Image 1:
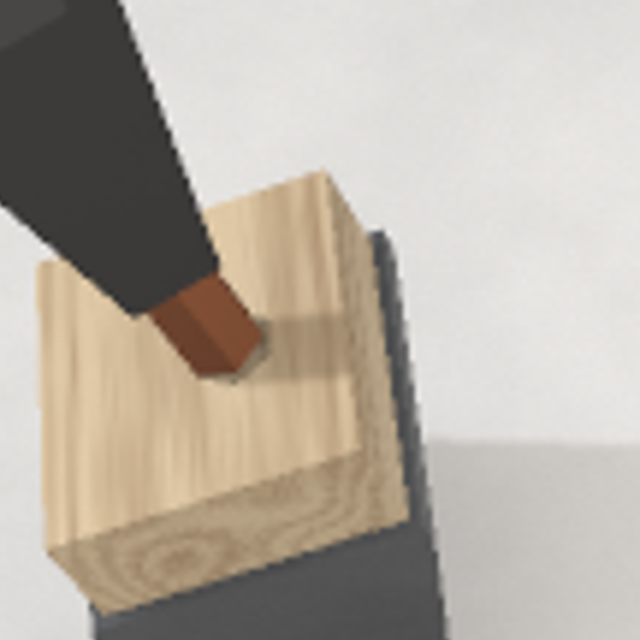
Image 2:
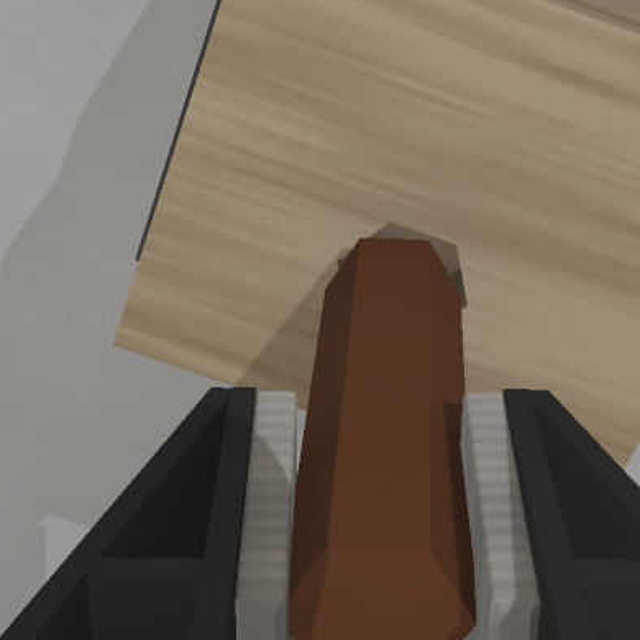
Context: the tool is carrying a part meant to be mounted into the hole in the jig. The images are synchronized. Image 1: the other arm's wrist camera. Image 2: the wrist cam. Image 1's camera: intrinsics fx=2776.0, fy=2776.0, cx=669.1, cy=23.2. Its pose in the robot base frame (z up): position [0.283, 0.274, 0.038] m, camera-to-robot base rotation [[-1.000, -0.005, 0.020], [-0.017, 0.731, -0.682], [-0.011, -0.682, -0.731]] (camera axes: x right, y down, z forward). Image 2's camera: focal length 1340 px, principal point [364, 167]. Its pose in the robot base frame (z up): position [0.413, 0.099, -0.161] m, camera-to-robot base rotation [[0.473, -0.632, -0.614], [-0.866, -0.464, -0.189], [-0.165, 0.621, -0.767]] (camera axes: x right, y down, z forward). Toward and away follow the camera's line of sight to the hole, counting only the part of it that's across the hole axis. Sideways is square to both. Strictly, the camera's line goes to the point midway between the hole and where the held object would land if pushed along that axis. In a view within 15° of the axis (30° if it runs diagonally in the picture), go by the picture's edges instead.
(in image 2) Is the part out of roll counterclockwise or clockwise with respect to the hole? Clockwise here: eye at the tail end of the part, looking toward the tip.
counterclockwise
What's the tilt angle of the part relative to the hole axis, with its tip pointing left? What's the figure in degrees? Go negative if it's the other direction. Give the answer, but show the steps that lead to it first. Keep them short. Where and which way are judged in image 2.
Tip at [392, 291]
30 mm back along its center line: [380, 538]
If it were straight, that would be at [360, 550]
The difference has a component of 17.8 px right
At about 17.52 px/mm, that's 17.8 / 17.52 = 1.0 mm
Its tail end leans asin(1.0 / 30) = 2° that way, so its tip points left
Answer: +2
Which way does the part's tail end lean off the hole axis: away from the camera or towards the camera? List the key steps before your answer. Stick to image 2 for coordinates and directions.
If it were straight, the part would be seen about 30° from end-on
It's seen about 28° from end-on
Its tail end leans 30 - 28 = 2° towards the camera, so its tip points away from the camera
Answer: towards
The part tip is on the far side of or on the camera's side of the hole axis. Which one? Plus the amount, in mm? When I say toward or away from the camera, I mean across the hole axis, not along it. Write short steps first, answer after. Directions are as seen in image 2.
Image 2: tip at [392, 291], hole at [402, 283]
Image 1: tip at [223, 343], hole at [233, 348]
Let g be the gap along the axis, d the offset away from image 2's camera, and s the offset to the right in image 2
s ≈ -0.7 mm
In image 2 it looks 0.7 mm out along the axis: 0.49 g + 0.87 d + 0.01 s = 0.7
In image 1 it looks 1.2 mm out along the axis: 0.66 g - 0.13 d + 0.74 s = 1.2
Solving: g = 2.5 mm, d = -0.6 mm
Answer: 0.6 mm to the camera's side
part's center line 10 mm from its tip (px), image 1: [187, 297]
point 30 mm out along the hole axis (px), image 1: [131, 207]
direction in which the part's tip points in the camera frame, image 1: [0.32, 0.63, 0.71]
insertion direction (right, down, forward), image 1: [0.27, 0.62, 0.73]
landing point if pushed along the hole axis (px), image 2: [394, 276]
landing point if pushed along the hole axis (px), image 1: [231, 354]
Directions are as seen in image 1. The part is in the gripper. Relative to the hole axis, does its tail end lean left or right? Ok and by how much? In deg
2 deg left
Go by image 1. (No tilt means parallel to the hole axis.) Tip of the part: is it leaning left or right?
Right.
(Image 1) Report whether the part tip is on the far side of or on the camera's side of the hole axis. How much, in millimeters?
0.6 mm to the camera's side
